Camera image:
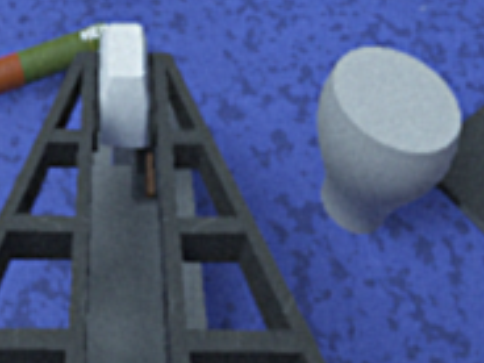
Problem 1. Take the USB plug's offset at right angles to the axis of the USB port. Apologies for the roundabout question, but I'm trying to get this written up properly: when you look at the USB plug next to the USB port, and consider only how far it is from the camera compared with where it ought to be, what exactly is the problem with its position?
It's too far from the camera
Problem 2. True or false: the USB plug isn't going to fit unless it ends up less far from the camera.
True
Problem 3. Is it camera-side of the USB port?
No.
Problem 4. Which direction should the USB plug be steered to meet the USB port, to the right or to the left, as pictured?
It should be steered to the right.
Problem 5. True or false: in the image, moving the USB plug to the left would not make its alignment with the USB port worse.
False
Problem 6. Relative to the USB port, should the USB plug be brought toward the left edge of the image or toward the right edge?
It should be brought toward the right edge.
